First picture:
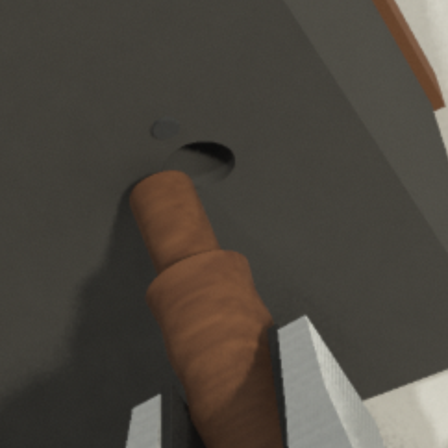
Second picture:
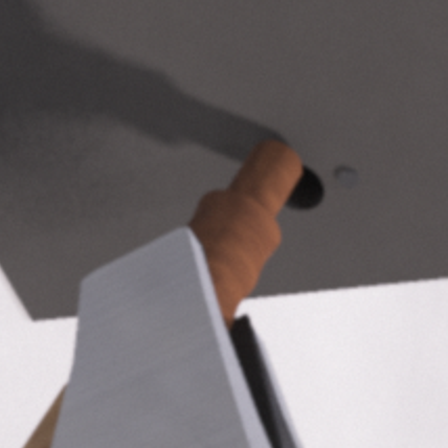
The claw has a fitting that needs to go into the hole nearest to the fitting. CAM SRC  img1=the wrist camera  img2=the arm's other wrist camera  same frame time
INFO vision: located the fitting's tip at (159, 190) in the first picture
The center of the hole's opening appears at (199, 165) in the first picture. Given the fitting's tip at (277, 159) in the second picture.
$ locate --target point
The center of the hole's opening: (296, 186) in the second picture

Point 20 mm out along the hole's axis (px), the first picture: (241, 386)
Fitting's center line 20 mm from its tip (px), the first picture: (250, 411)
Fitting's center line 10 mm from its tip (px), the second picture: (233, 231)
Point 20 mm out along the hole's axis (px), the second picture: (219, 316)
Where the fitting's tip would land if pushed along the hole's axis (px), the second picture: (279, 156)
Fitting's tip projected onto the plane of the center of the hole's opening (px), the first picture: (158, 184)

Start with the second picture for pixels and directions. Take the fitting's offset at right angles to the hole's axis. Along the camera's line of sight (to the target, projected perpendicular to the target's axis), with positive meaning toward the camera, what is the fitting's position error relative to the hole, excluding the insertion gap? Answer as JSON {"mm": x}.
{"mm": 2.2}

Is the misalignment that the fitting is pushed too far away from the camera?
No

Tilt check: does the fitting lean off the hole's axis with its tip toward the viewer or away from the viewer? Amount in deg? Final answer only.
Toward, 12 deg

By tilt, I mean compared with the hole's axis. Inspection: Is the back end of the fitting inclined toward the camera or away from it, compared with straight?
The back end is inclined 12° away from the camera.
